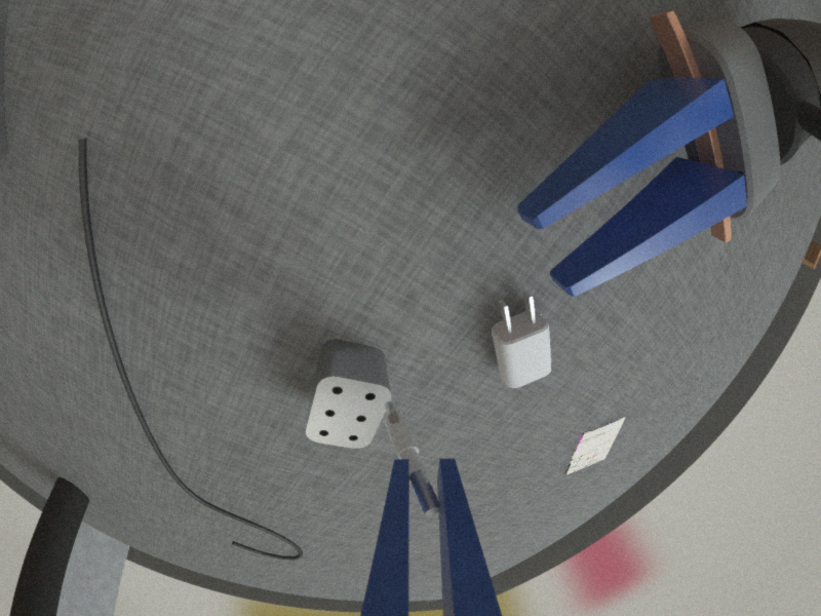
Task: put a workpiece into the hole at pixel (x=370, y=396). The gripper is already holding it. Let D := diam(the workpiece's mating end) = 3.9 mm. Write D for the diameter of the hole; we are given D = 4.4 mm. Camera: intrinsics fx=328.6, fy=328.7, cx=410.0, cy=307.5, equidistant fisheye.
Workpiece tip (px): (387, 403)
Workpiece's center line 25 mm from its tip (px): (406, 450)
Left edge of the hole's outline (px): (365, 397)
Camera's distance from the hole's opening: 14.0 cm
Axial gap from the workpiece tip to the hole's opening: 6 mm
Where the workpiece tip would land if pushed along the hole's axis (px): (386, 394)
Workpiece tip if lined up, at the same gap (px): (371, 406)
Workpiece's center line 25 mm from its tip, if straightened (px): (395, 451)
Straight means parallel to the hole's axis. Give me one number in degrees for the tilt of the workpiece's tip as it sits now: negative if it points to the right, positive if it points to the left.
+9°
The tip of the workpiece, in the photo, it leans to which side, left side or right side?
left
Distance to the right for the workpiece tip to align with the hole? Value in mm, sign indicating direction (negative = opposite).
-7
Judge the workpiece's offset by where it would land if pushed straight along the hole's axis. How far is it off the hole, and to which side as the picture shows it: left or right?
7 mm to the right
